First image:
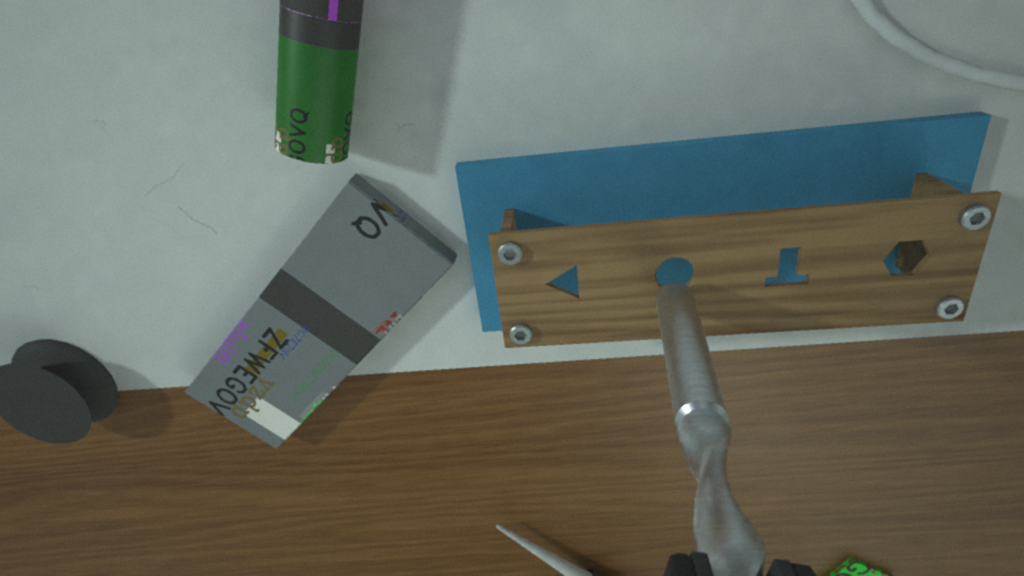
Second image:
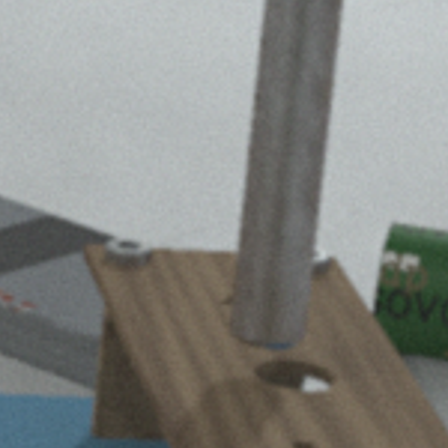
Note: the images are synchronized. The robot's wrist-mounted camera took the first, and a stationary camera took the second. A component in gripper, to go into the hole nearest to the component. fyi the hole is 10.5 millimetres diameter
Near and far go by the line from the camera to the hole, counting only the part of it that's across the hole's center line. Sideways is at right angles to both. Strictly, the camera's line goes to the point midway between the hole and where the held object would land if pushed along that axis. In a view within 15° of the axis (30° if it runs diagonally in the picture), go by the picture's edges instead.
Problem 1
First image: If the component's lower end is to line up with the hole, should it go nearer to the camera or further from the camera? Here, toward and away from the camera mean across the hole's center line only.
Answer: nearer
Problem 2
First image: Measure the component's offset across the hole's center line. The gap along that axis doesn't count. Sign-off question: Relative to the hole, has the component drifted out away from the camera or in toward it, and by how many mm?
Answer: Out away from the camera, 4 mm
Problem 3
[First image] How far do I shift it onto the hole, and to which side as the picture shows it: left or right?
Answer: 2 mm to the right
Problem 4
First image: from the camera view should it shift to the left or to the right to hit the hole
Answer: to the right
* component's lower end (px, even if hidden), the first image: x=674, y=297
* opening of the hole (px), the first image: x=675, y=275
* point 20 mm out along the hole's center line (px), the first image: x=690, y=312
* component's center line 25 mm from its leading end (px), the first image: x=685, y=349
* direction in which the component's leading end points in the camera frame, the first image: [0.13, -0.48, 0.87]
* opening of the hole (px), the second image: x=296, y=375
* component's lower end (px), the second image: x=266, y=340
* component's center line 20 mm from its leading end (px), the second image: x=282, y=196
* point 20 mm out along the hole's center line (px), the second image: x=314, y=234
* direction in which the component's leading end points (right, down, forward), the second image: [-0.09, 0.97, 0.24]
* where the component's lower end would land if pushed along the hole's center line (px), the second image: x=262, y=371
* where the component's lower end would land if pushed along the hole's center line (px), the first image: x=671, y=289
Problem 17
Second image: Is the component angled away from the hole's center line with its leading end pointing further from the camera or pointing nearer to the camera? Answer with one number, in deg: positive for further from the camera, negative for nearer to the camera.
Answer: -4
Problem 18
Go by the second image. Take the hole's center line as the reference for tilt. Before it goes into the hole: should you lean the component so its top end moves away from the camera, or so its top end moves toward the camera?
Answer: toward
